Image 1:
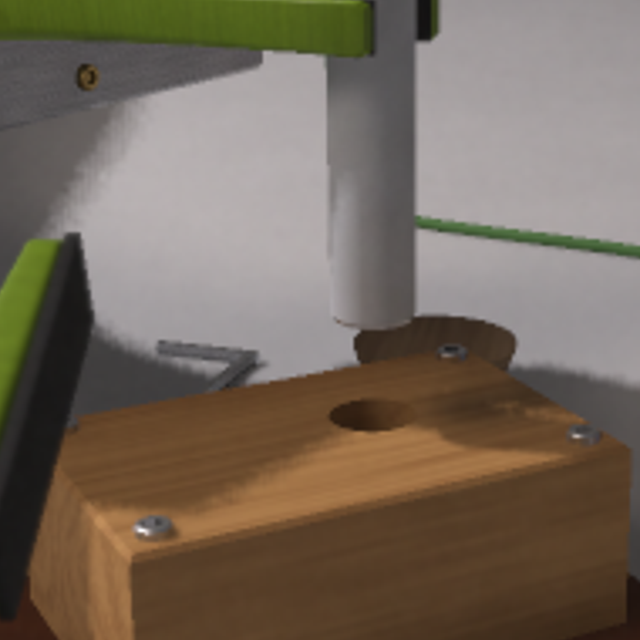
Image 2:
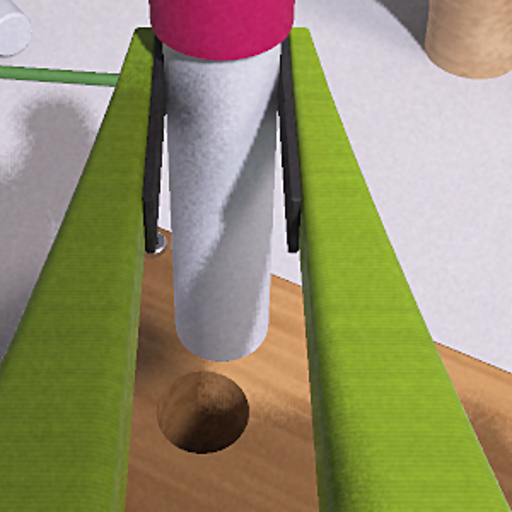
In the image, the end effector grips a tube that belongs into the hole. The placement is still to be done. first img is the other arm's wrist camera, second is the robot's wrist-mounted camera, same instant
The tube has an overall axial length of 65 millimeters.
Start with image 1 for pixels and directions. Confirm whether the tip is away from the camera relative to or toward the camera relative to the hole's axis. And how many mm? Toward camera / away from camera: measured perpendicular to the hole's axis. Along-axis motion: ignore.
toward, 3.7 mm

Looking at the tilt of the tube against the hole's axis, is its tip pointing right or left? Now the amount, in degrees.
0 deg

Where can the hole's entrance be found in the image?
[373, 415]

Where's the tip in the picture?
[373, 317]

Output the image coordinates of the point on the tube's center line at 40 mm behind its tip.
[371, 64]

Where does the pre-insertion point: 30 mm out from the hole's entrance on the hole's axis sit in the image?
[371, 237]

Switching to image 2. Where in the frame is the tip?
[221, 326]

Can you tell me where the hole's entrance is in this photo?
[202, 411]

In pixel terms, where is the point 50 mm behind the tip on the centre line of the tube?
[221, 57]

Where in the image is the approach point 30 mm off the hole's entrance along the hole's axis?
[200, 285]

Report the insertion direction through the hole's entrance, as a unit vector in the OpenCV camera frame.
[0.00, 0.79, 0.61]

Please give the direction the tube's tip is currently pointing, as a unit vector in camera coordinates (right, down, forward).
[0.00, 0.79, 0.61]

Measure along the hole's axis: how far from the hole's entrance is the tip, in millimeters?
18.0 mm

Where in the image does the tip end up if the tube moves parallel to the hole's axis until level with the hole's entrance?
[221, 397]

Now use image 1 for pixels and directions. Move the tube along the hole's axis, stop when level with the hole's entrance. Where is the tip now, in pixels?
[374, 423]
